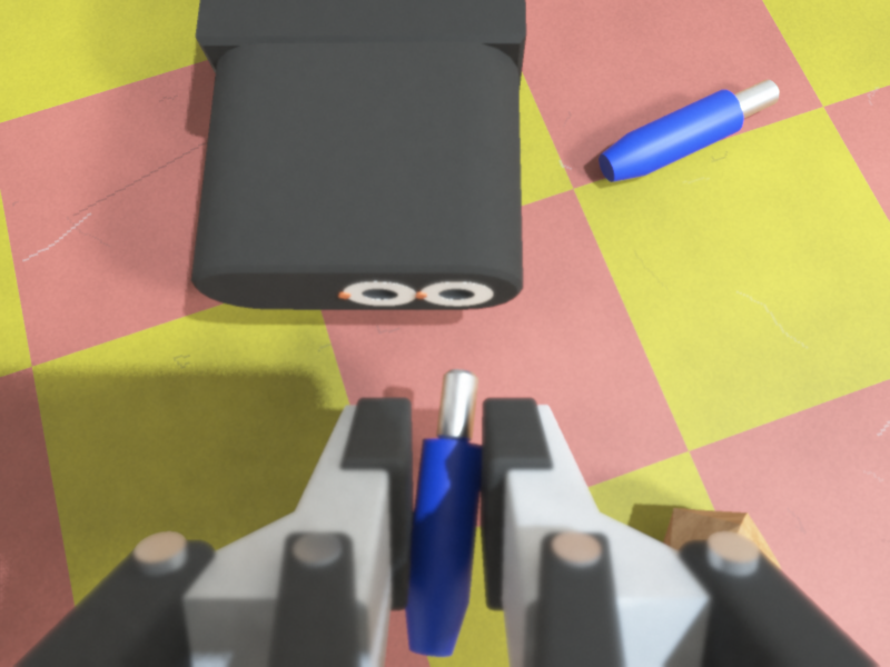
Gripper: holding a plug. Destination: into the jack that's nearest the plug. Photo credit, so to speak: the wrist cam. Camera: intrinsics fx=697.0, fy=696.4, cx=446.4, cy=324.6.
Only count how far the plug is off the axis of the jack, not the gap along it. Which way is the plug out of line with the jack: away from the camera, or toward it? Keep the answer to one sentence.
It is out of line toward the camera.

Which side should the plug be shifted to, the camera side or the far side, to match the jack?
The far side, 3.4 mm.

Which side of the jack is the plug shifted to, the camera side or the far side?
The camera side, 3.4 mm.

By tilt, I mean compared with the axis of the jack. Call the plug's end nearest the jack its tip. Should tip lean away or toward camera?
away

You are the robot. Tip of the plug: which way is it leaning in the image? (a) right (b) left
a

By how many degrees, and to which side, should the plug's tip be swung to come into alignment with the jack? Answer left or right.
6 degrees, left

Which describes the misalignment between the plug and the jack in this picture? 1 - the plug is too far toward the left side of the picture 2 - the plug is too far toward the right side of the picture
2
